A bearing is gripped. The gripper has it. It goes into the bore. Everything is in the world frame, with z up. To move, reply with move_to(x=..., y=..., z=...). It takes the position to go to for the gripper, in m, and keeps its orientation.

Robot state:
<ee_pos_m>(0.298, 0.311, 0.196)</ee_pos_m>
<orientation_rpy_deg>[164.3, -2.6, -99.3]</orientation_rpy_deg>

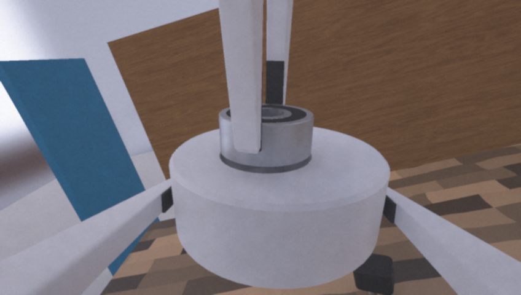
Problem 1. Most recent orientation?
[164.3, -2.6, -99.3]

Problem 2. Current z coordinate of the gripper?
0.196 m
